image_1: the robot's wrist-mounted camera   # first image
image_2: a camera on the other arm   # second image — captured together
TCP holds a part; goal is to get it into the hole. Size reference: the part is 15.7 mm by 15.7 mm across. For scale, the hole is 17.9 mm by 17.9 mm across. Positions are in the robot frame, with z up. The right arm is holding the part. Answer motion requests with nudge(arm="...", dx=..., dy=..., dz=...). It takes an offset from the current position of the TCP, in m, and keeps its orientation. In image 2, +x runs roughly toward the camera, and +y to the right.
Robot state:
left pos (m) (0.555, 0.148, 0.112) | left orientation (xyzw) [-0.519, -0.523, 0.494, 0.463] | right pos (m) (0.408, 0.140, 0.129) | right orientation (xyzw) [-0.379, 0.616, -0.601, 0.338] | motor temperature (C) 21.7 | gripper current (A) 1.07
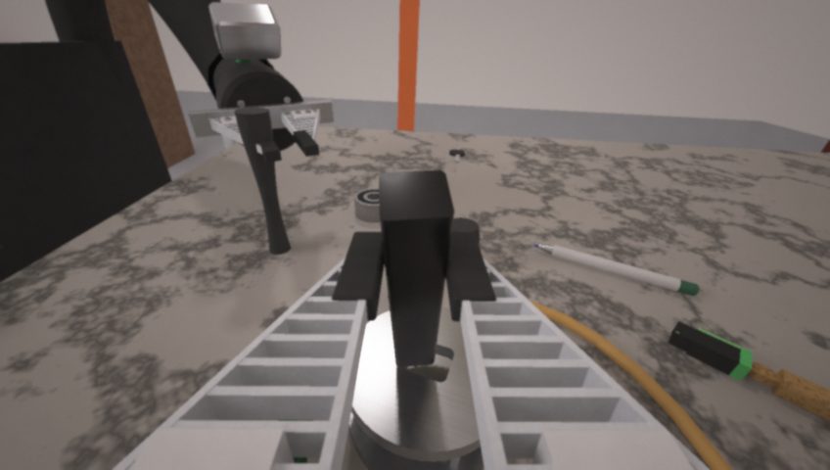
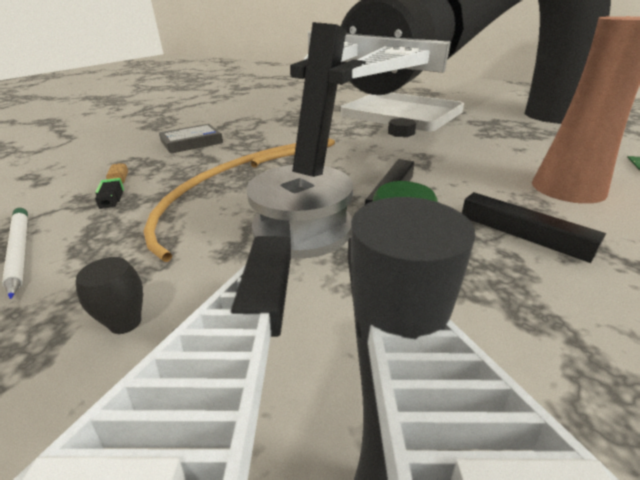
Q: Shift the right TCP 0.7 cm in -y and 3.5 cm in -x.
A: nudge(arm="right", dx=-0.035, dy=-0.007, dz=0.000)
